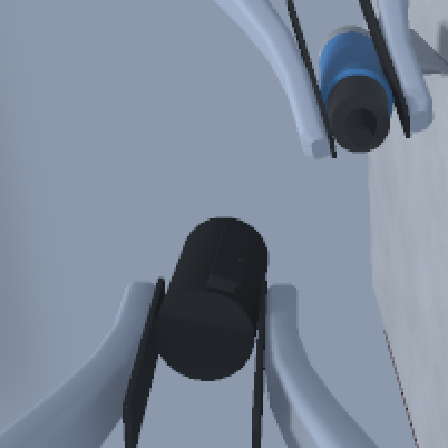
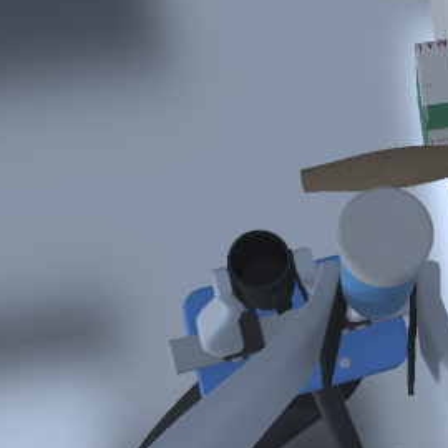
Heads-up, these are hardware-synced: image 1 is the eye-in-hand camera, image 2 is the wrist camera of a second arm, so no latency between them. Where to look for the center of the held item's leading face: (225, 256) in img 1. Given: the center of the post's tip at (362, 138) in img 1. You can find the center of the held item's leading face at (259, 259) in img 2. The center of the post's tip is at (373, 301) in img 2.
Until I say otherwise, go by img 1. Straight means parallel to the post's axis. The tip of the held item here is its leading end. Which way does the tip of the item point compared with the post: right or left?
Right
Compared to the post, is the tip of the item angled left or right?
Right.
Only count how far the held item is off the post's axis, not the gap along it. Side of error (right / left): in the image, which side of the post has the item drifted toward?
Left
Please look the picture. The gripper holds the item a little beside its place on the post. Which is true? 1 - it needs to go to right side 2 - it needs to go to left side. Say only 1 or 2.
1
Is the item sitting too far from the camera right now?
Yes
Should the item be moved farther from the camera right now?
No
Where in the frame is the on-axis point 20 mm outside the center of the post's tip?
(367, 170)
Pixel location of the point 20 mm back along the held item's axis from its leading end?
(214, 300)
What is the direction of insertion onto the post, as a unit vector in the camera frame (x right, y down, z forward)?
[0.03, -0.44, 0.90]
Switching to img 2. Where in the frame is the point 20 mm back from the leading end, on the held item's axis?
(264, 274)
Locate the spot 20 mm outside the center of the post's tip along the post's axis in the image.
(371, 312)
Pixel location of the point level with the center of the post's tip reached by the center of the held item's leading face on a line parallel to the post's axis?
(253, 249)
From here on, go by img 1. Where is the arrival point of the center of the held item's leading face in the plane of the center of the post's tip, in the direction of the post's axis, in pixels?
(230, 233)
